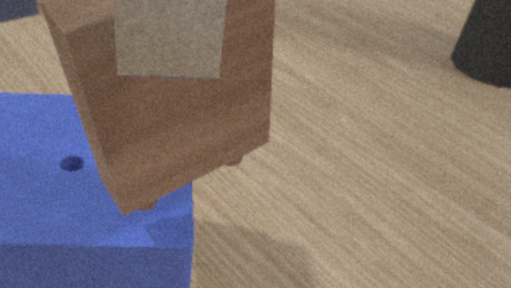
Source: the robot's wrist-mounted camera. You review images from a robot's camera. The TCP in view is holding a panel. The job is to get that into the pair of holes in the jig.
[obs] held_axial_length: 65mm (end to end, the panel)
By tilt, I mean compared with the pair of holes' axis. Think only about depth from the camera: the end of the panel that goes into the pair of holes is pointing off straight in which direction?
Away from the camera

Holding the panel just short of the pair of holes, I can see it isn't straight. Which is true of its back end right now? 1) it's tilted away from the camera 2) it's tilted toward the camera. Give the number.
2

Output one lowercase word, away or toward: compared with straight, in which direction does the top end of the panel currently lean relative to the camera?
toward

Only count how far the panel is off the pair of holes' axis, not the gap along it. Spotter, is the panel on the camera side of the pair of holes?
Yes

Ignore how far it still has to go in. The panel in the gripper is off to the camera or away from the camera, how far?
To the camera, 19.8 mm.

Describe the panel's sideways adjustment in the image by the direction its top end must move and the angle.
Right, 8°

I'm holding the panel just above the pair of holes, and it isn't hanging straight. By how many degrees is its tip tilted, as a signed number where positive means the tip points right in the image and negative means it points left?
8°

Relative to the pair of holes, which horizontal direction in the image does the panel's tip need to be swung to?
Left

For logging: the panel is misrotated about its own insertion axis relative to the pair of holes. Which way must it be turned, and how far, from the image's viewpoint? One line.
clockwise 29 degrees

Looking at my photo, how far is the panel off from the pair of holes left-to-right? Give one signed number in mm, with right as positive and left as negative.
+23.2 mm

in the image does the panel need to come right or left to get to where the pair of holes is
left

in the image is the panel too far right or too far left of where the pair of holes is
too far right
